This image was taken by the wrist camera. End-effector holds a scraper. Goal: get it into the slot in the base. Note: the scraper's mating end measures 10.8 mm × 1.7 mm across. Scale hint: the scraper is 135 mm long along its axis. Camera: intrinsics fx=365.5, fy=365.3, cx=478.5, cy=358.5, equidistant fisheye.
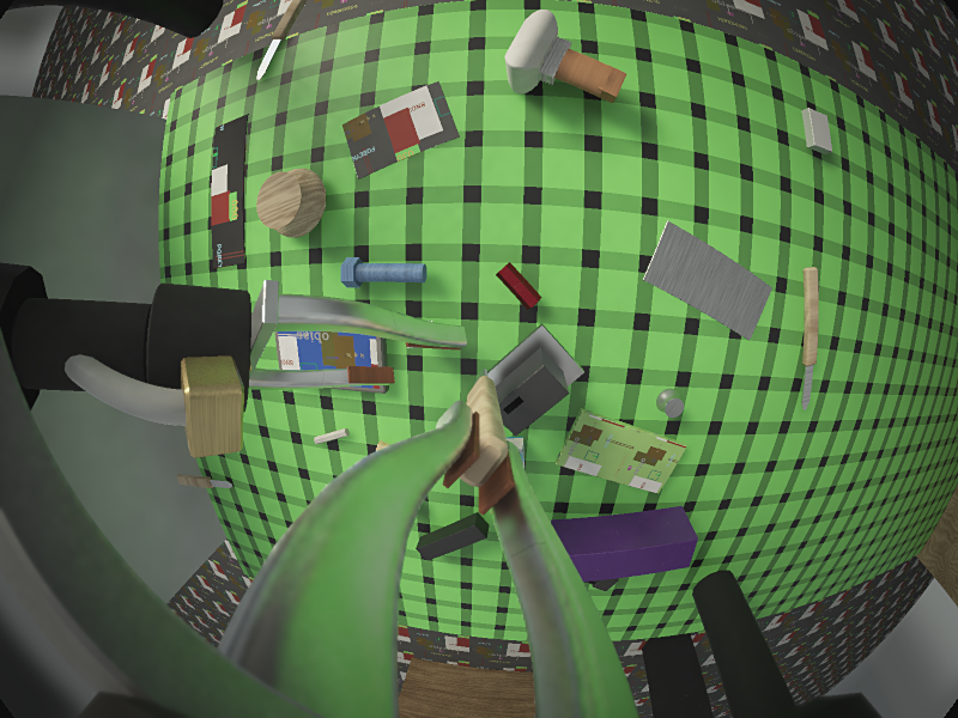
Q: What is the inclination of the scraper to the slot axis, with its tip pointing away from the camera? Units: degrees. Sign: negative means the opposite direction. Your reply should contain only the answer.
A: 9.9
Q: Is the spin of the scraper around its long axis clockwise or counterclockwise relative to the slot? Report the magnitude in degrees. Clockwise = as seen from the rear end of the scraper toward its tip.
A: Counterclockwise, 11.9°
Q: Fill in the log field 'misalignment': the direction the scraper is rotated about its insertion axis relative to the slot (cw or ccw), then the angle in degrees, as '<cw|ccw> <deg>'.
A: ccw 11.9
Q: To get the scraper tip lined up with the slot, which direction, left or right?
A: Right
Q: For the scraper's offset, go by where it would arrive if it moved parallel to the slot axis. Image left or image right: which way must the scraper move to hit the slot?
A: Image right
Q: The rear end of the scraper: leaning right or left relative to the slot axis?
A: Right
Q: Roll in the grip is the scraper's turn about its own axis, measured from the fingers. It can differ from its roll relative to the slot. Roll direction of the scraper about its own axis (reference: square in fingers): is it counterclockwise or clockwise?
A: Counterclockwise
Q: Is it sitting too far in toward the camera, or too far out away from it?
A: Too far in toward the camera
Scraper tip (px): (480, 373)
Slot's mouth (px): (513, 405)
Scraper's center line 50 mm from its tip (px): (481, 392)
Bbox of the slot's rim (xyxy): [502, 396, 524, 414]
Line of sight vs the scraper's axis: 10.2°
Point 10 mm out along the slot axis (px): (512, 411)
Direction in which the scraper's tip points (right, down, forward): [0.00, -0.14, 0.99]
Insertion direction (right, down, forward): [0.13, -0.28, 0.95]
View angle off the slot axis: 23.7°
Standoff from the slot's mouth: 2 mm
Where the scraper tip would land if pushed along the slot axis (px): (480, 372)
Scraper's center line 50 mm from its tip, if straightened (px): (467, 406)
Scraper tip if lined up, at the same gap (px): (513, 406)
